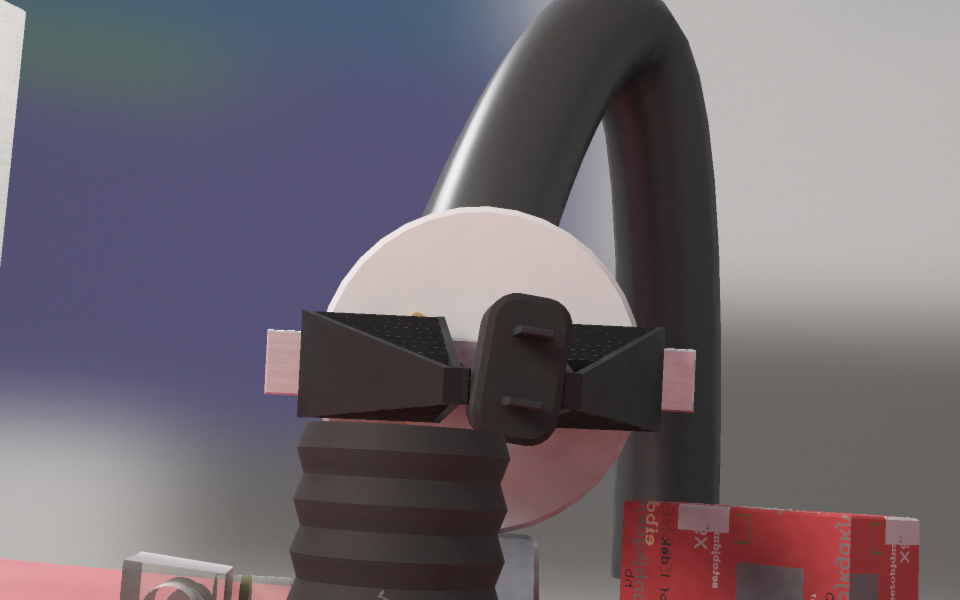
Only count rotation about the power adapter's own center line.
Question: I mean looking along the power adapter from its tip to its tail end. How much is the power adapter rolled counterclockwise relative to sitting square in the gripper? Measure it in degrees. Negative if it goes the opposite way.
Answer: -7
